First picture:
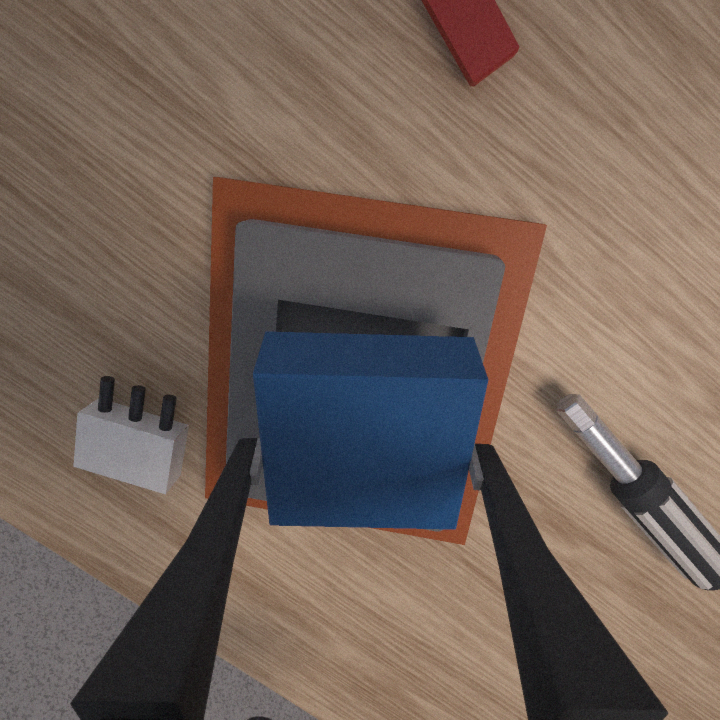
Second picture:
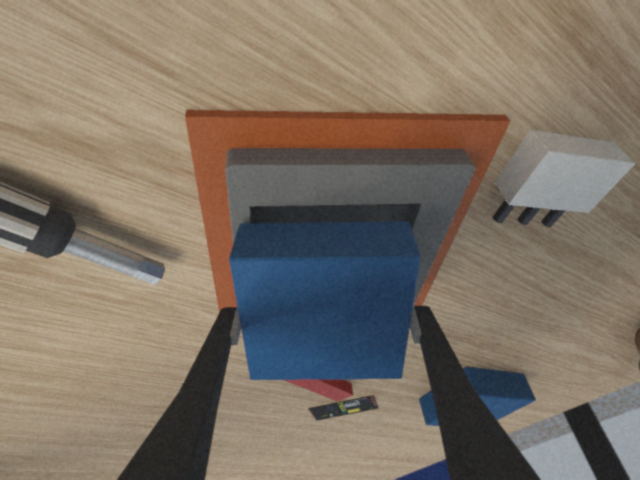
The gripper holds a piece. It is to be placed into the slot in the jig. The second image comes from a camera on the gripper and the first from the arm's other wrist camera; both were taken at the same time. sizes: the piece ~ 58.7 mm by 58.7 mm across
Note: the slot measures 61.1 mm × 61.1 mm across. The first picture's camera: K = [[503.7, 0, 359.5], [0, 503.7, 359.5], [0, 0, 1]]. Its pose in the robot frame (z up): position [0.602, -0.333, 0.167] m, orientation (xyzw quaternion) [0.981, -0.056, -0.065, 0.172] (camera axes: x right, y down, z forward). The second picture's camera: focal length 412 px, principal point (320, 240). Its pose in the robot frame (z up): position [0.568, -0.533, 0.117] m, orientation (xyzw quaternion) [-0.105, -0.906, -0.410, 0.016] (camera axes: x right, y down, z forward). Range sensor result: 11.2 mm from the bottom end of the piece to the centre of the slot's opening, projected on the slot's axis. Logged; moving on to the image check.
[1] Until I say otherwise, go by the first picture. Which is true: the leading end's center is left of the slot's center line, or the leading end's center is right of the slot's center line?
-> Right

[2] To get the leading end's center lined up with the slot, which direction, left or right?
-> Left

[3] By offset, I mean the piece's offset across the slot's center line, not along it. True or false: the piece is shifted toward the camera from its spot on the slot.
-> True

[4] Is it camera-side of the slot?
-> Yes.

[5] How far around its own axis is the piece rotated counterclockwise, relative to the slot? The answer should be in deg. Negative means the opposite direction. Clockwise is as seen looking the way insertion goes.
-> 5

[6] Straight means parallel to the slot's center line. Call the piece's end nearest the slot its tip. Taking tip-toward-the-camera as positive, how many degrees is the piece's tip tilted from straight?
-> 13 degrees

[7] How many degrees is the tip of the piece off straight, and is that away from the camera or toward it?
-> 13°, toward the camera

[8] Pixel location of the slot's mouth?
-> (359, 400)

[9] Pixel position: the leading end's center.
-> (366, 412)

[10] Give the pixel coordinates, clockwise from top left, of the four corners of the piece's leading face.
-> (268, 332), (470, 337), (444, 477), (280, 473)

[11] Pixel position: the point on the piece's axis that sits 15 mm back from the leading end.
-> (366, 446)

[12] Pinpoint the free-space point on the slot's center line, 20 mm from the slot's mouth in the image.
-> (352, 428)

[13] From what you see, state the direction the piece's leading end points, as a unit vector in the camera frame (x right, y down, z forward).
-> [0.00, -0.56, 0.83]

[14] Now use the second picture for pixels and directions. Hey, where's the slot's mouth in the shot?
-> (329, 260)

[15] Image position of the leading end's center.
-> (324, 285)

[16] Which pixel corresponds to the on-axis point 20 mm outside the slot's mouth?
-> (336, 302)

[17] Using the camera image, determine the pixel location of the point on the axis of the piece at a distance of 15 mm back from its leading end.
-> (325, 313)

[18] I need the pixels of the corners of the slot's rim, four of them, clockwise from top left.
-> (249, 206), (421, 203), (386, 299), (254, 306)

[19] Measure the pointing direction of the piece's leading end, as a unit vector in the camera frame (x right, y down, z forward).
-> [0.00, -0.56, 0.83]

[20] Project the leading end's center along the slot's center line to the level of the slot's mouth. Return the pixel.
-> (321, 263)

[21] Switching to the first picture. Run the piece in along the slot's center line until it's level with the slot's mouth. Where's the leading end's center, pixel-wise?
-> (369, 397)
